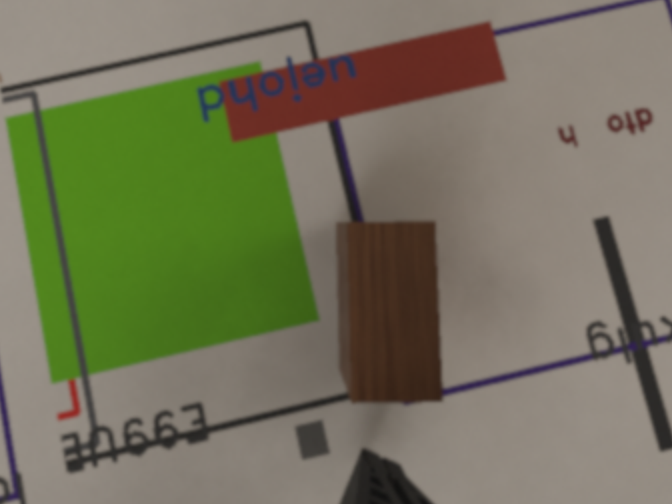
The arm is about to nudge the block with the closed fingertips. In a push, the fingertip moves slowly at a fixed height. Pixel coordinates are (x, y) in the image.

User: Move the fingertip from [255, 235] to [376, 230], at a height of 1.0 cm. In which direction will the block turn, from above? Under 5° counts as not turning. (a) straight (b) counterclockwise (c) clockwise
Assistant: c
